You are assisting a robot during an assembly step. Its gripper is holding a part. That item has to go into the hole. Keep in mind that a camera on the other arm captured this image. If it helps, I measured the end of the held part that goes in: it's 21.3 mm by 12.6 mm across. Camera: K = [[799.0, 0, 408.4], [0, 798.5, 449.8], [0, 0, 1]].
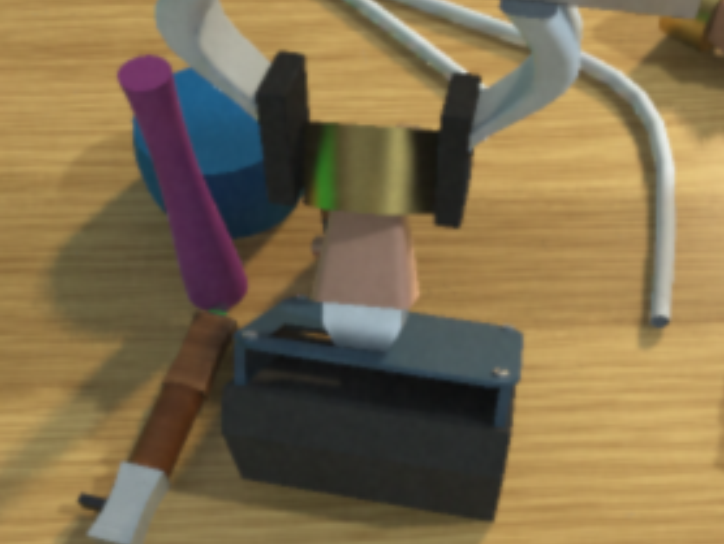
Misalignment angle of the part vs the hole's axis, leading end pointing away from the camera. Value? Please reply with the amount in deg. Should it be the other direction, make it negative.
-1
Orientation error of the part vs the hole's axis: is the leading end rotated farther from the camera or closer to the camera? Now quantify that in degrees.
closer, 1°
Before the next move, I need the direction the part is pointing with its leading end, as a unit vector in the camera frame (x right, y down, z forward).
[-0.07, 0.93, 0.37]
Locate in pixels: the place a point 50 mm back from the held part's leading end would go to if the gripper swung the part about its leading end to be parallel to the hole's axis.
(382, 156)
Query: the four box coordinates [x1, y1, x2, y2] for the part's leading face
[335, 339, 392, 351]
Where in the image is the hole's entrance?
(318, 335)
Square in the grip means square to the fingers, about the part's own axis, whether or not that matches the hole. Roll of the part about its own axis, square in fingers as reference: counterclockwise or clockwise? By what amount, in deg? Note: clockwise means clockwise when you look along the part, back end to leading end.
0°
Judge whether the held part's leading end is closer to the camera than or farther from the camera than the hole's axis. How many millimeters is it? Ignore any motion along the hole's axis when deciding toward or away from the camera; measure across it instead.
Unclear from this view: probably between 14 mm closer and 2 mm closer. A closer look or another angle would help.
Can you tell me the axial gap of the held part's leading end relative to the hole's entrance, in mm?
1 mm
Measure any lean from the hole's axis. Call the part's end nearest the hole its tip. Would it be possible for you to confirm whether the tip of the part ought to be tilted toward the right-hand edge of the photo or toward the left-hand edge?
It ought to be tilted toward the left-hand edge.
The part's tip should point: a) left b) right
a
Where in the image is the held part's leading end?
(364, 345)
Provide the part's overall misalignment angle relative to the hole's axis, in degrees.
3°
